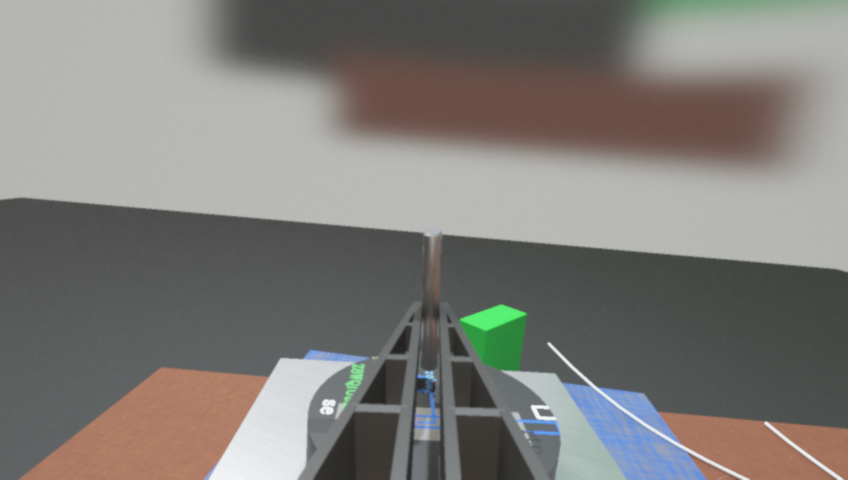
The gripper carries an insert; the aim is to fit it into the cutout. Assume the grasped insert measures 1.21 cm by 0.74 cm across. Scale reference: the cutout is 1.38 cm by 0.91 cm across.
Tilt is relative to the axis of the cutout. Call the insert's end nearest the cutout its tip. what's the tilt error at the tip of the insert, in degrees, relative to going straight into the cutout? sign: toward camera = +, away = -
-4°
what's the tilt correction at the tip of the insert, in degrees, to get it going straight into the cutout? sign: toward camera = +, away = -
+4°
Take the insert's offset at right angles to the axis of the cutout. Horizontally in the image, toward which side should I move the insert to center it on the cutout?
The left.
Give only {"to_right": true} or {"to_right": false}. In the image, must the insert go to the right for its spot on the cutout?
{"to_right": false}
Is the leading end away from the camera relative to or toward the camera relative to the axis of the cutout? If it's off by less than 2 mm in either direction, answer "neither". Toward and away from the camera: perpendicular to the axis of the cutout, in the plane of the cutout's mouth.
neither
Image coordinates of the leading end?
(429, 364)
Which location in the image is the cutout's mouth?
(425, 384)
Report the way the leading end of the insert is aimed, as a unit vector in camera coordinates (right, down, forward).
[-0.02, 0.97, 0.26]
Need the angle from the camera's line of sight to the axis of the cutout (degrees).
60 deg
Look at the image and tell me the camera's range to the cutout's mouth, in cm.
20.5 cm
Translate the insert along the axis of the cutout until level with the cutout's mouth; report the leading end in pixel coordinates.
(427, 385)
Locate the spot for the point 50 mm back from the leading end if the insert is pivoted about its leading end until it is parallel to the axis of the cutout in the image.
(439, 255)
